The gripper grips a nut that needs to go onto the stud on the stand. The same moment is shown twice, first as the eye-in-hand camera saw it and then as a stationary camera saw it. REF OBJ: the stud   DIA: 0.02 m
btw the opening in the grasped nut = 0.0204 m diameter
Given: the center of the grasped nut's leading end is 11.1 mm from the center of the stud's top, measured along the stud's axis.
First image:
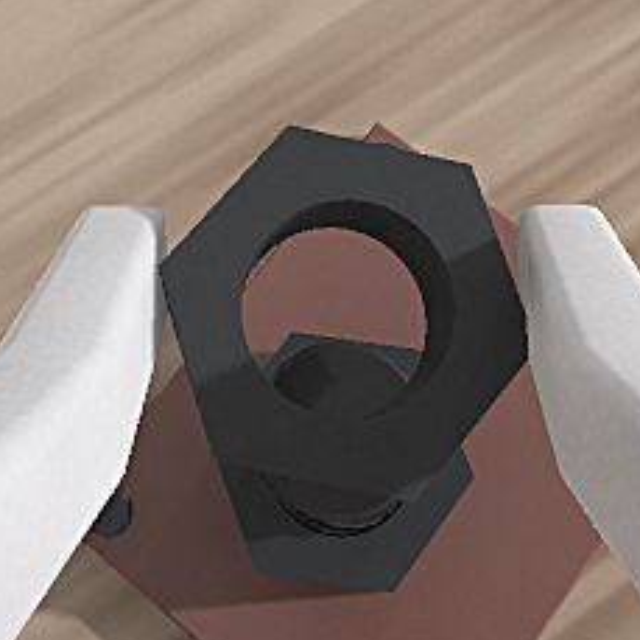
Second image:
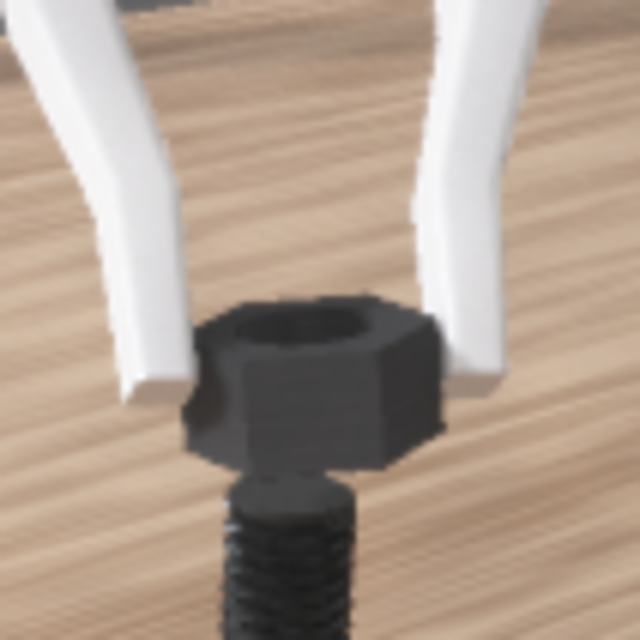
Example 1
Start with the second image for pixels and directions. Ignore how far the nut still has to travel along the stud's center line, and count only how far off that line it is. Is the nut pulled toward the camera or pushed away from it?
pulled
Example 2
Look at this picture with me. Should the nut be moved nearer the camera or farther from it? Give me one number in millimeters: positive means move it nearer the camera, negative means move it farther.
-9.3 mm
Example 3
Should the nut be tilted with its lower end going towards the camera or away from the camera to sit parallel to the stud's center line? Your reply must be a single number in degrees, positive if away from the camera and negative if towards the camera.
3
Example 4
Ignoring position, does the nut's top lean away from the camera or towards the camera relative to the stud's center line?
Away
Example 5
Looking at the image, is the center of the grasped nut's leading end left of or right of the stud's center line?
Right
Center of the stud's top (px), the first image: [340, 429]
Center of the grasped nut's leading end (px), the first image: [331, 323]
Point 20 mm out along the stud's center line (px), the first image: [340, 408]
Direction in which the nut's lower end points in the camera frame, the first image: [-0.10, 0.30, 0.95]
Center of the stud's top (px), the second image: [291, 491]
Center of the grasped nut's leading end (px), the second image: [315, 442]
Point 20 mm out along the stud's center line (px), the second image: [297, 360]
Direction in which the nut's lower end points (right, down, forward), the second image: [0.06, 0.94, 0.34]
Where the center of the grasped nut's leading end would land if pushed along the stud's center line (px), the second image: [312, 515]
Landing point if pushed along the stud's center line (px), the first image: [332, 340]
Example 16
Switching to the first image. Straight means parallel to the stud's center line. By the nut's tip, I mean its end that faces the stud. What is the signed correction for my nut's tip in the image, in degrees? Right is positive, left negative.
6°
